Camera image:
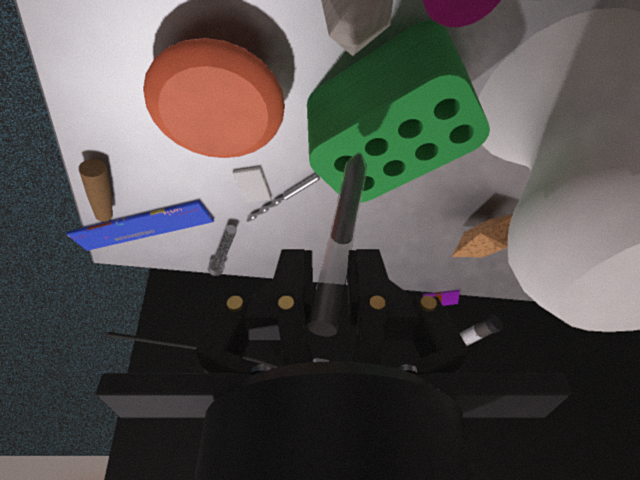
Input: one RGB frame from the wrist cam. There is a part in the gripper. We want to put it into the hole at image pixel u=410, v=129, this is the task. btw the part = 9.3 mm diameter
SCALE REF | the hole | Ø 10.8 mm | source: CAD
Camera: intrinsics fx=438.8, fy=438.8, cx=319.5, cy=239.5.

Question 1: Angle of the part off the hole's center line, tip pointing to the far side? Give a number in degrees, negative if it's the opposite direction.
+7

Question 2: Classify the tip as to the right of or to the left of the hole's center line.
left

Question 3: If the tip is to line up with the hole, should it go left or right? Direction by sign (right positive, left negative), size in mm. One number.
+23.5

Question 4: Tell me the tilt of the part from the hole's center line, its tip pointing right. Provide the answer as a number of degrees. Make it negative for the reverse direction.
+12

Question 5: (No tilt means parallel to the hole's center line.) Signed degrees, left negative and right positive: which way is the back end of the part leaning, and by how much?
-12°

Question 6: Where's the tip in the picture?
(358, 154)

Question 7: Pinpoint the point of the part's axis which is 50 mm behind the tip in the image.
(340, 241)

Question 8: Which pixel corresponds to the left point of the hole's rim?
(397, 131)

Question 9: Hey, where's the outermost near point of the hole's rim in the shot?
(409, 119)

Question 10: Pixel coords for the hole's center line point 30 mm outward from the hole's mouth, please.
(423, 179)

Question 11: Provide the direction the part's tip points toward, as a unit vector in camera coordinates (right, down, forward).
[0.19, -0.75, 0.63]

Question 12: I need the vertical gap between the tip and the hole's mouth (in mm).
7.7 mm

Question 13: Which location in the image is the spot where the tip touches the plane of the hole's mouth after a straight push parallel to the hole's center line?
(357, 142)
